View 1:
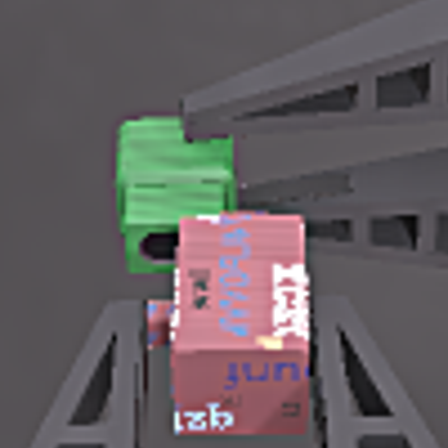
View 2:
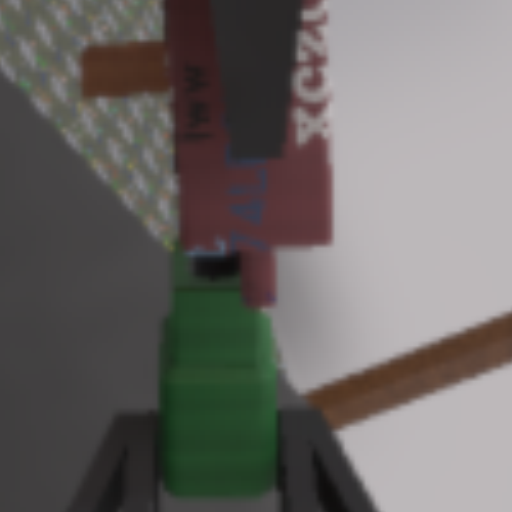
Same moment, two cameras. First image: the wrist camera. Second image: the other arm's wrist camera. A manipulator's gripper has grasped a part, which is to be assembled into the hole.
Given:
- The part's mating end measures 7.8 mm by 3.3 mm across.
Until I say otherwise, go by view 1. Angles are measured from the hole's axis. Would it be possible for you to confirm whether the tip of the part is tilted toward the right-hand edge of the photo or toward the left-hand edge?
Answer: It is tilted toward the right-hand edge.

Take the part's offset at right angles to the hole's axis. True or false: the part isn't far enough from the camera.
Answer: True

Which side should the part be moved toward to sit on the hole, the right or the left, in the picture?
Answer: left

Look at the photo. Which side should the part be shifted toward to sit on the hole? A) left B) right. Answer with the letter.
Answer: A

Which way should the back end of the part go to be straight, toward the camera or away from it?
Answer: Toward the camera, by 2.4°.

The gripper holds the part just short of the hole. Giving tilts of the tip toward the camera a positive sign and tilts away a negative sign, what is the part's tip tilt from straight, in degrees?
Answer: +2.4°

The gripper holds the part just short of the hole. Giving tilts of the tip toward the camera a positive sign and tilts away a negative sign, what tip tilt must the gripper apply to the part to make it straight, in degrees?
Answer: -2.4°
